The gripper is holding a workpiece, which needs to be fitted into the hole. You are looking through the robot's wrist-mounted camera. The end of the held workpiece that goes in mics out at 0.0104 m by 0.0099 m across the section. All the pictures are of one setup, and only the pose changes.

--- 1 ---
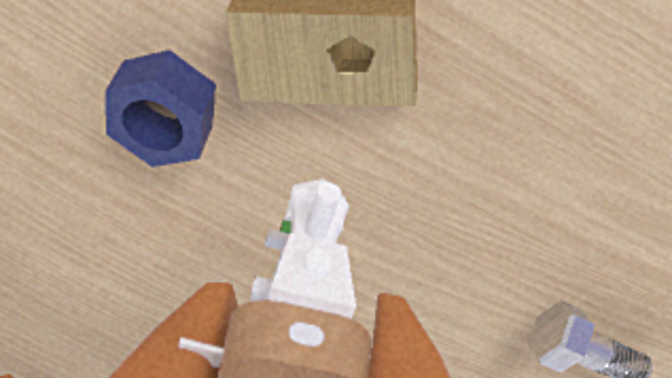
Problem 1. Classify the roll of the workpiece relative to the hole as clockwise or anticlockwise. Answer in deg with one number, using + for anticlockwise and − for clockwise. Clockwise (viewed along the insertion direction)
-19
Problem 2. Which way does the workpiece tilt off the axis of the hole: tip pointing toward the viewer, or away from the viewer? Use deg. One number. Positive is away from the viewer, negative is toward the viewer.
-1
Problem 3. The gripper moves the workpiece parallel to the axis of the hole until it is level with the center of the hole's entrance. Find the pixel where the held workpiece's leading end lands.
(346, 71)

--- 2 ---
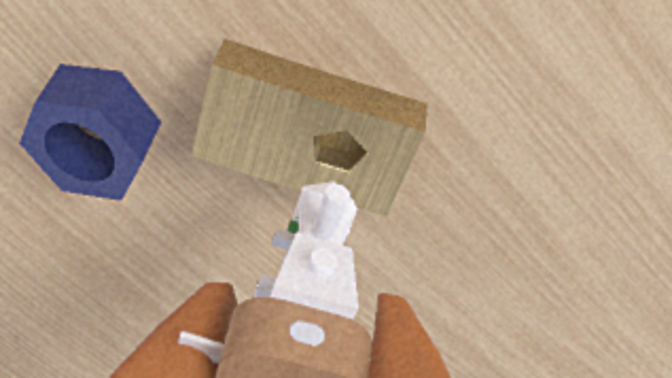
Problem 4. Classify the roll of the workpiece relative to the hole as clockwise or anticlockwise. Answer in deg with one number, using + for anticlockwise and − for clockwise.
1
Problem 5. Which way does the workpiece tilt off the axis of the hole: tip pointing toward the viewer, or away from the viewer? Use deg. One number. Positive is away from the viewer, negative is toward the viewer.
0
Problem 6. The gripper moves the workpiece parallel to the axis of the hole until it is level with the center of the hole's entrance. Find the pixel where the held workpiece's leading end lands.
(333, 164)

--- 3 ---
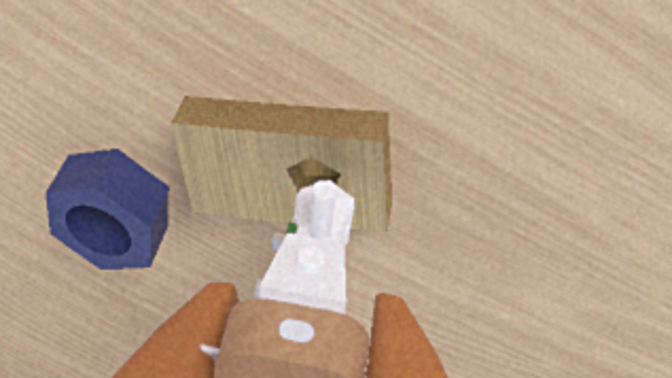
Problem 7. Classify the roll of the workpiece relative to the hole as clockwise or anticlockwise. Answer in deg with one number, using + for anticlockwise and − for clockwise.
-10
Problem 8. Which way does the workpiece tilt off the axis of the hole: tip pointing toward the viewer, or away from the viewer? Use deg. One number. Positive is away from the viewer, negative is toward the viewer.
1
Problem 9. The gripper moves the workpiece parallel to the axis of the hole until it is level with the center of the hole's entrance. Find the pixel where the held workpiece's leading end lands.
(332, 175)

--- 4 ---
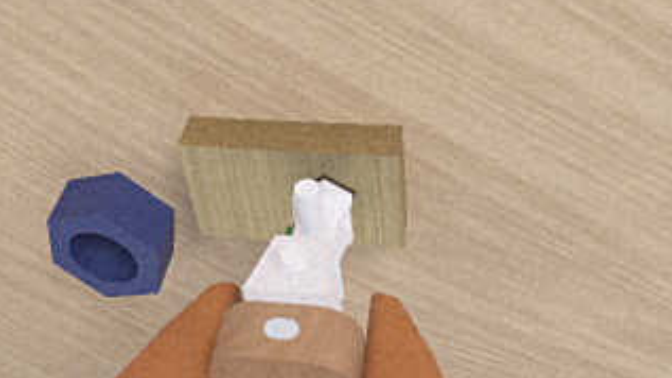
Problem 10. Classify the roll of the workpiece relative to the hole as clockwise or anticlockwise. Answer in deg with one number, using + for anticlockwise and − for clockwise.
0
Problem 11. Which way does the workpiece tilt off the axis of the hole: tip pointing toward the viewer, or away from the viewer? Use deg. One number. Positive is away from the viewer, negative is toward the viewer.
0
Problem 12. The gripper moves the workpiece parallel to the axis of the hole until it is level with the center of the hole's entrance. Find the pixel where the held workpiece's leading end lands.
(327, 196)

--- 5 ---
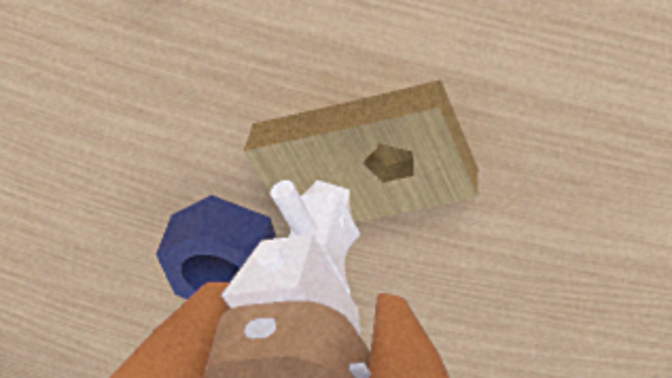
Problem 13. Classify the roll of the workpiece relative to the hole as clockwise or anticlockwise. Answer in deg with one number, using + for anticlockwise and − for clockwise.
-1
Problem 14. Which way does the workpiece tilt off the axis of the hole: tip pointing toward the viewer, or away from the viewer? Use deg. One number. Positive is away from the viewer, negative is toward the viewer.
0
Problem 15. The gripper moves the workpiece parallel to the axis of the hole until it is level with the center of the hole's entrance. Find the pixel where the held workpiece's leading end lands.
(336, 157)

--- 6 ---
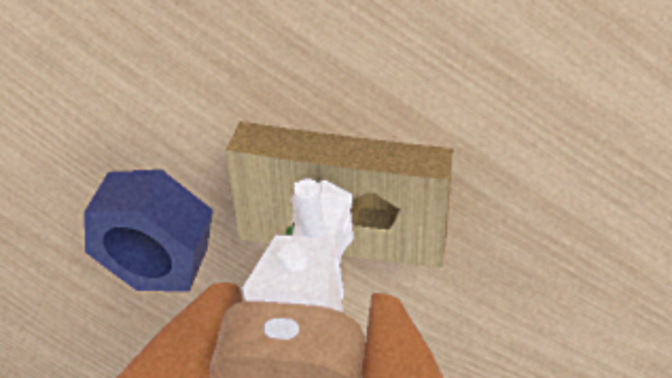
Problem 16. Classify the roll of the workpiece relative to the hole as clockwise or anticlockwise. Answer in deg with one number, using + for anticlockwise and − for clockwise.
3
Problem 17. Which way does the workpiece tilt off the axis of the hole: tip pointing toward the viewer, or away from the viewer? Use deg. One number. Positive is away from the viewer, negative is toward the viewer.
1
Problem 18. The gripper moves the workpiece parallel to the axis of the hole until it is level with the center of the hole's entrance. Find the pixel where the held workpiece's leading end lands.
(327, 197)

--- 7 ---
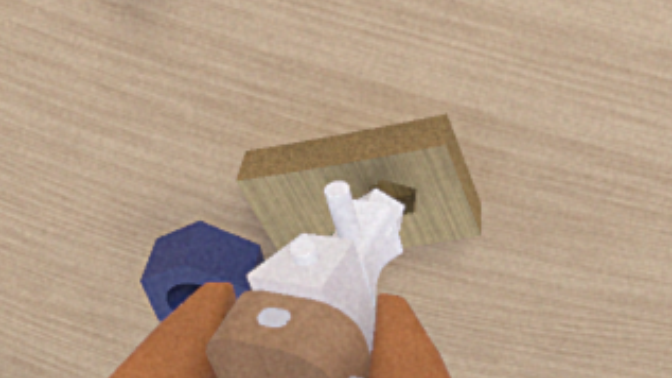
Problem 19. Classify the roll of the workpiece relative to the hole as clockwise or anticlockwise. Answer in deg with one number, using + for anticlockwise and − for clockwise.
-7
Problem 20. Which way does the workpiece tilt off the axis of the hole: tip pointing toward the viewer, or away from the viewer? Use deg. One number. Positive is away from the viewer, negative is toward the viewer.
2
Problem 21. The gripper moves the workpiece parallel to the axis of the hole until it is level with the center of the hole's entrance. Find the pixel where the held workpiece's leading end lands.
(382, 200)

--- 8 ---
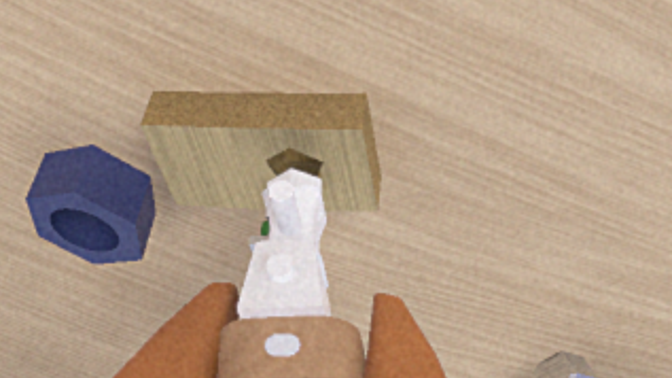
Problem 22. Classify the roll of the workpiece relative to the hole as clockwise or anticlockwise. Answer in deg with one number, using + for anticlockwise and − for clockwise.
-2
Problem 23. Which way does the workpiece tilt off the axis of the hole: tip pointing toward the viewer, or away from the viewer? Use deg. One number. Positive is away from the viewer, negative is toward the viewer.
2
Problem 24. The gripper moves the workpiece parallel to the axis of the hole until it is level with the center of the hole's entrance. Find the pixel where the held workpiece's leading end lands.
(297, 175)
